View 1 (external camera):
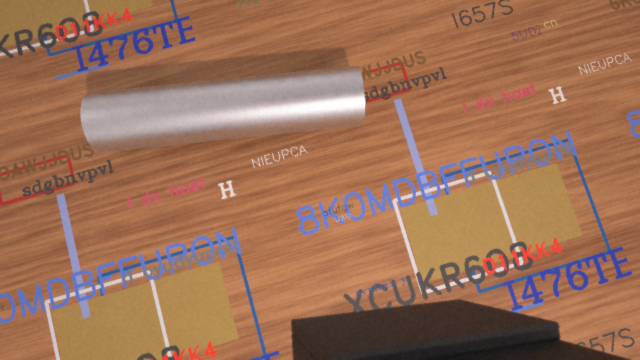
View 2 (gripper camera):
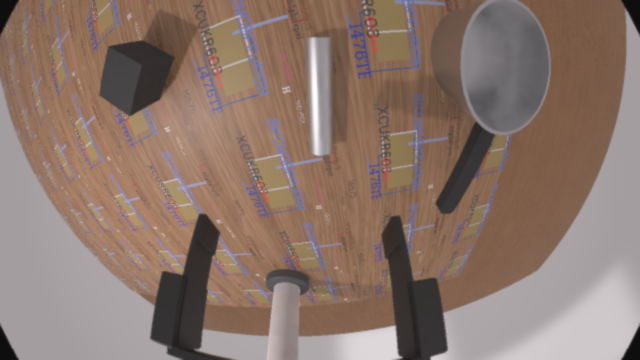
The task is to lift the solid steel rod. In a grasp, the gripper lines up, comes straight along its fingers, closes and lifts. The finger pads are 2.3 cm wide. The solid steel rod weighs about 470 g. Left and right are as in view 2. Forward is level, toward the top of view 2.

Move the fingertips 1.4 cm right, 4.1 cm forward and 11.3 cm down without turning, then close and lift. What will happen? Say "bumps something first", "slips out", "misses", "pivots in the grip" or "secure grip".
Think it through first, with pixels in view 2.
Open fingertips: (264, 102) and (374, 103)
Their height above the table: 2.4 cm
Way in: clear.
The fingers overlap it by 0.5 cm from their tips.
They meet a corner or a slope.
That's too steep for friction to hold.
Answer: slips out

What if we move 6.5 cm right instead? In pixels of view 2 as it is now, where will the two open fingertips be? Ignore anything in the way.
(320, 225) and (470, 218)

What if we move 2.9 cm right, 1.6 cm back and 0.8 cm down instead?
(265, 233) and (417, 230)

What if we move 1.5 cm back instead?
(221, 239) and (380, 241)

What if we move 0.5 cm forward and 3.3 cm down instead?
(227, 185) and (375, 186)

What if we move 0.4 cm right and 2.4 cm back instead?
(229, 247) and (383, 249)

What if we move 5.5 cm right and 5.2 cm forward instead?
(297, 140) and (490, 149)

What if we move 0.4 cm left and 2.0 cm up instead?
(196, 248) and (386, 253)

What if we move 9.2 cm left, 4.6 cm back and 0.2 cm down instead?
(147, 250) and (249, 265)
